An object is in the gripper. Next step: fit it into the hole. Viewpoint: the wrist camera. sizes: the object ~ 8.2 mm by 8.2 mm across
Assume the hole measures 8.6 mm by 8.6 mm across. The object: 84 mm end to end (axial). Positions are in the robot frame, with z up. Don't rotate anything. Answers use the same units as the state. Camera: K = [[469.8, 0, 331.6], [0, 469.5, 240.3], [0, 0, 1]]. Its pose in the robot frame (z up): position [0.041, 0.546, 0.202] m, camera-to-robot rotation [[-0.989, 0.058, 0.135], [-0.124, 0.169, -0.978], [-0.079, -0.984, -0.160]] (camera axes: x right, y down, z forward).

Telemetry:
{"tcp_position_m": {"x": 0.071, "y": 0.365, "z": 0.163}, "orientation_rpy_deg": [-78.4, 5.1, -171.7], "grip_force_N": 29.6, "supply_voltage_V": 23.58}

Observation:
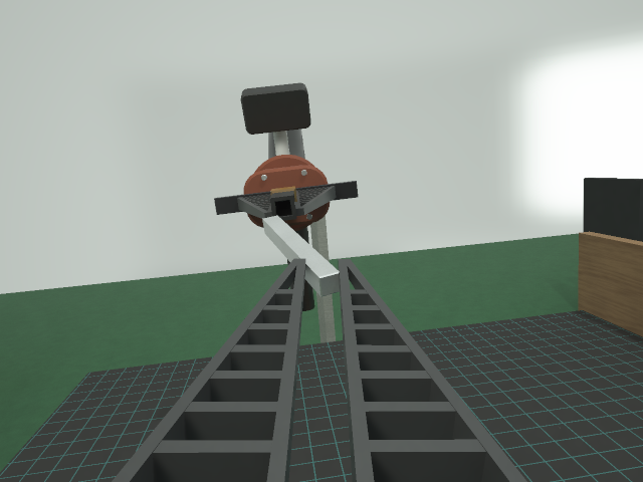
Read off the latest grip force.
29.6 N
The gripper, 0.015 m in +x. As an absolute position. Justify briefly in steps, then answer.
Now at {"x": 0.071, "y": 0.365, "z": 0.163}
Move by {"x": 0.015, "y": 0.000, "z": 0.000}
x: 0.071 + 0.015 = 0.086
y: 0.365 + 0.000 = 0.365
z: 0.163 + 0.000 = 0.163
Answer: {"x": 0.086, "y": 0.365, "z": 0.163}
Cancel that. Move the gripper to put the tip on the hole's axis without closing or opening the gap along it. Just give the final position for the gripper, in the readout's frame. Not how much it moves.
{"x": 0.064, "y": 0.364, "z": 0.169}
